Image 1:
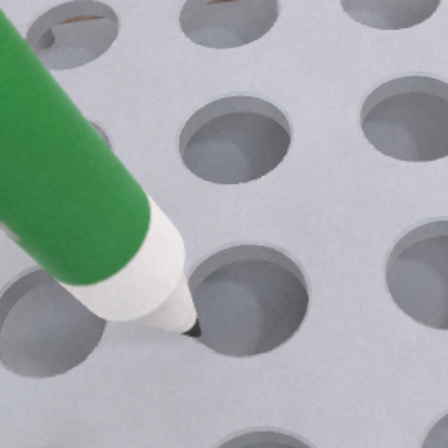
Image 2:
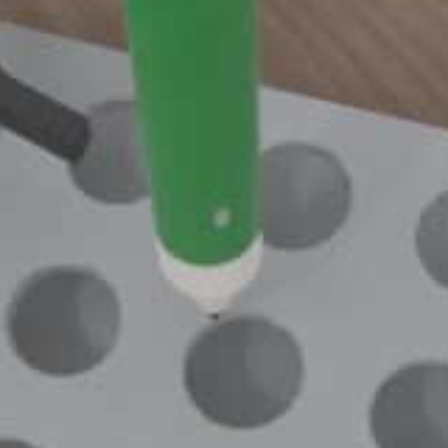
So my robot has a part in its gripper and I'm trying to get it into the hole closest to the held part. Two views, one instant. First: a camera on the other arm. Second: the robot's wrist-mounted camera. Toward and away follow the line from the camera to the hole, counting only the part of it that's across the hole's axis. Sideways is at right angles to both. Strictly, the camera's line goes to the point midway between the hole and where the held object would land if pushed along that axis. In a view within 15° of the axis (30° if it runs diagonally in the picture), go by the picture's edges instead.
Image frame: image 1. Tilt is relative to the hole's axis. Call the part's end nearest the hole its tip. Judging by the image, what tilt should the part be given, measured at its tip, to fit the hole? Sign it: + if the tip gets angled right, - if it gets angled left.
-13.3°

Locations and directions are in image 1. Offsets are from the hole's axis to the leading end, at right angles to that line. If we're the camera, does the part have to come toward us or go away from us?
away from us
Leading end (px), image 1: (196, 333)
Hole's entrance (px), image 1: (244, 296)
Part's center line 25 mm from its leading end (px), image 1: (124, 259)
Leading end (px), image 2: (215, 315)
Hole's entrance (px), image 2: (243, 369)
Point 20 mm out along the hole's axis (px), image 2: (235, 347)
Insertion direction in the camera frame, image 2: [0.05, 0.48, 0.87]
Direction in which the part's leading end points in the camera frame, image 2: [0.01, 0.67, 0.74]
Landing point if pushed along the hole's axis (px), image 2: (216, 318)
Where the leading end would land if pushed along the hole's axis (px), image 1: (199, 340)
